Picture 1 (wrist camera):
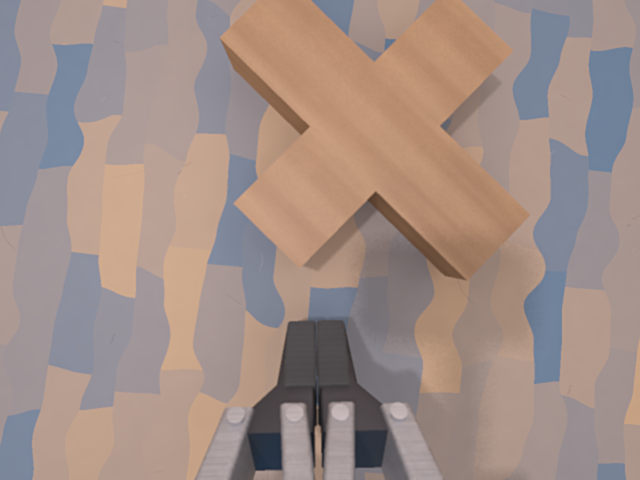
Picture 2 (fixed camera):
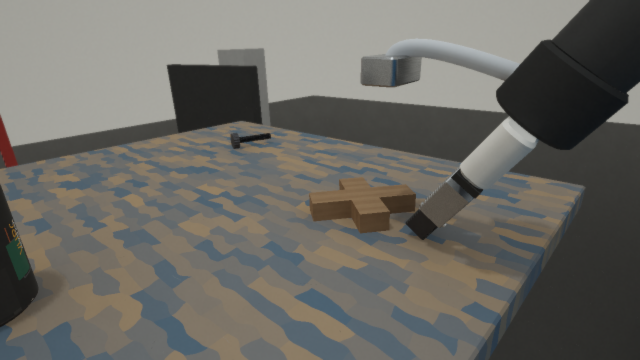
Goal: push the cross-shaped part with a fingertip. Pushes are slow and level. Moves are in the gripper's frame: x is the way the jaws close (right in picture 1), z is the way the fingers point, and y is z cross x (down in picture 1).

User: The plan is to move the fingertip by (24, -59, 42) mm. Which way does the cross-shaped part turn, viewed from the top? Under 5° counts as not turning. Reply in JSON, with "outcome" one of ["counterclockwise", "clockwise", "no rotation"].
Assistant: {"outcome": "no rotation"}
